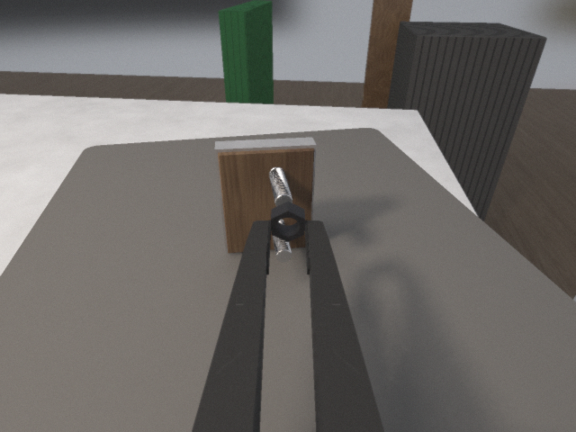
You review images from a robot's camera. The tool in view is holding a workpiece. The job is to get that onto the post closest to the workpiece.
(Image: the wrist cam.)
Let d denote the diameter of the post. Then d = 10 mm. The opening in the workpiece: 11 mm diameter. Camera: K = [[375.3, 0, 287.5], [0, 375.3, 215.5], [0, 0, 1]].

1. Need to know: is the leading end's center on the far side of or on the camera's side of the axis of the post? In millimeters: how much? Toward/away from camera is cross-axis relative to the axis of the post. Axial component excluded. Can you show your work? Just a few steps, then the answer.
Leading end at [288, 216], post at [283, 202]
Gap along the axis ≈ 21.7 mm
Pushed straight on, it lands at [282, 194]
Its miss has a component of 7.5 px towards the camera
Scale that way ≈ 1.59 px/mm
Offset = 7.5 / 1.59 = 4.7 mm
Answer: camera's side, 4.7 mm

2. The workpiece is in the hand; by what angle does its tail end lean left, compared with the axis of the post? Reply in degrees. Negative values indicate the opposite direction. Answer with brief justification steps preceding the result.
Leading end at [288, 216]
10 mm back along its center line: [287, 229]
If it were straight, that would be at [290, 228]
The difference has a component of 3.0 px left
At about 2.14 px/mm, that's 3.0 / 2.14 = 1.4 mm
Its tail end leans asin(1.4 / 10) = 8° that way, so its leading end points right
Answer: 8

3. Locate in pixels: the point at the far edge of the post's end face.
[285, 209]

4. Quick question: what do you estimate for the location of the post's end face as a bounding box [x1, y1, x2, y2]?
[275, 194, 292, 209]

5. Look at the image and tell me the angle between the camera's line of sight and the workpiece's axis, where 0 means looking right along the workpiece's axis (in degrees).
36 degrees

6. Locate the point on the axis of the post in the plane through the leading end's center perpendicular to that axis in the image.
[289, 224]
